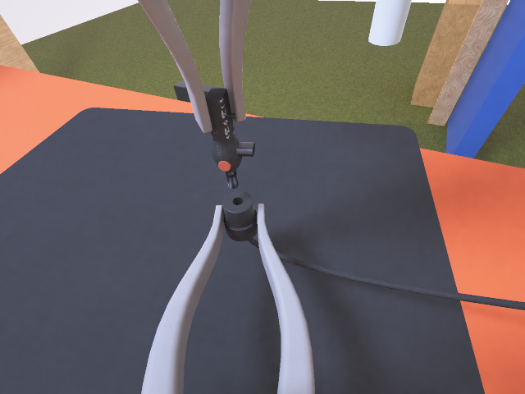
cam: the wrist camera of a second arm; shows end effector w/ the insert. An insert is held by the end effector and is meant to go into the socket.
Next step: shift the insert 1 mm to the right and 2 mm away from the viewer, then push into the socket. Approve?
Not yet. That move goes the wrong way. Shift the insert 1 mm to the right and 2 mm toward the viewer. Then guide it straight in.
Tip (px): [233, 185]
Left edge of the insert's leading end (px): [228, 186]
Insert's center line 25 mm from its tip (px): [226, 146]
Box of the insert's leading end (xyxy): [228, 182, 238, 188]
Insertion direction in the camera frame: [0.06, 0.71, 0.70]
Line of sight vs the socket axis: 45°
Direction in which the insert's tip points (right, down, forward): [0.07, 0.69, 0.72]
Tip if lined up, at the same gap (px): [235, 188]
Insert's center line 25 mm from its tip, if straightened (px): [226, 145]
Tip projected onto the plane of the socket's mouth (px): [235, 198]
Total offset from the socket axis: 3 mm
